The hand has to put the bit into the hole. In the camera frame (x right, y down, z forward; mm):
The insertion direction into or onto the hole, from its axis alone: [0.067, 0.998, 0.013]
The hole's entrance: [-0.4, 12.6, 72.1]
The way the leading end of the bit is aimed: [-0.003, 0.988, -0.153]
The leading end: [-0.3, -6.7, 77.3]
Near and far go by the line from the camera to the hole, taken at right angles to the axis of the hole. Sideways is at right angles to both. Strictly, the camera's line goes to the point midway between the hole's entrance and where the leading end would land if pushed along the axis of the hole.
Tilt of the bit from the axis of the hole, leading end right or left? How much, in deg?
Left, 4°

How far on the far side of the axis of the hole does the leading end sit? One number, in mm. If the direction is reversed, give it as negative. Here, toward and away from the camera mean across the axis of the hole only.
5.4

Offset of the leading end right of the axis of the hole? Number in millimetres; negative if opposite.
1.4

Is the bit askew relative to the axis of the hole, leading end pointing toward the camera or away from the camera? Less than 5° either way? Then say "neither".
Toward
